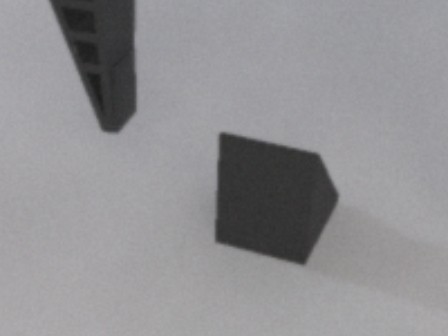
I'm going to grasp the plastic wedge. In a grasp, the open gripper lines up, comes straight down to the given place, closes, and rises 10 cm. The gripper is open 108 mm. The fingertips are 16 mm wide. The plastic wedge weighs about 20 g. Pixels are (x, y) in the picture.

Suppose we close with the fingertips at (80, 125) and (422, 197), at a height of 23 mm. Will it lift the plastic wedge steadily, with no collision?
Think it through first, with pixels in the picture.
Way in: clear.
The fingers overlap it by 12 mm from their tips.
Width at the pads: 28 mm
Once gripped, the pads press on it head-on.
Weight: about 20 g
Center of mass: (276, 195), 3 mm horizontally from the middle of where it's gripped
The pads can hold that.
Answer: Yes
